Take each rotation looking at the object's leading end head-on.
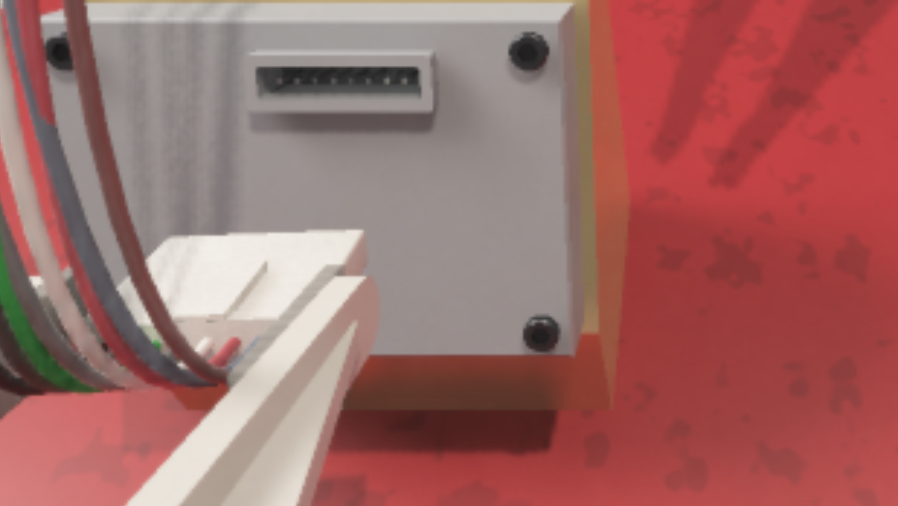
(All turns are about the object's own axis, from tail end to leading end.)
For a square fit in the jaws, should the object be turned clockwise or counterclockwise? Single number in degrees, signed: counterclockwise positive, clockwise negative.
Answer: 0
